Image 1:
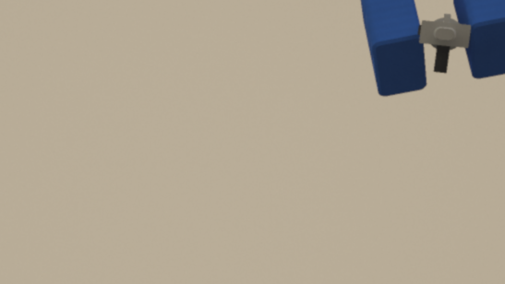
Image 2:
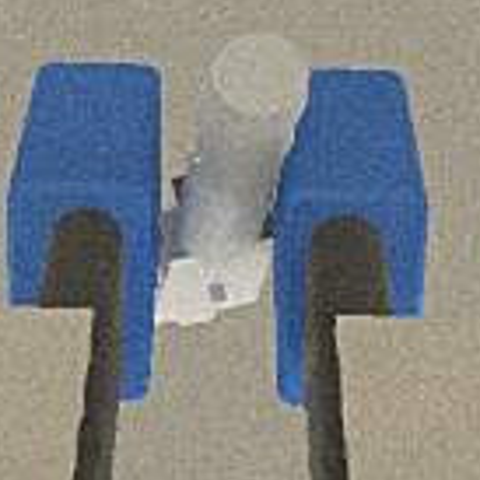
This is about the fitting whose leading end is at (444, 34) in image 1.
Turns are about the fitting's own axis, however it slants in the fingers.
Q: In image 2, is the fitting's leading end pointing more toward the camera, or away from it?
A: away
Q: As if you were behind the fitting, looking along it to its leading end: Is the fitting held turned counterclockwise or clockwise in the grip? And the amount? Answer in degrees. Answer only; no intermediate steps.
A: 17° counterclockwise
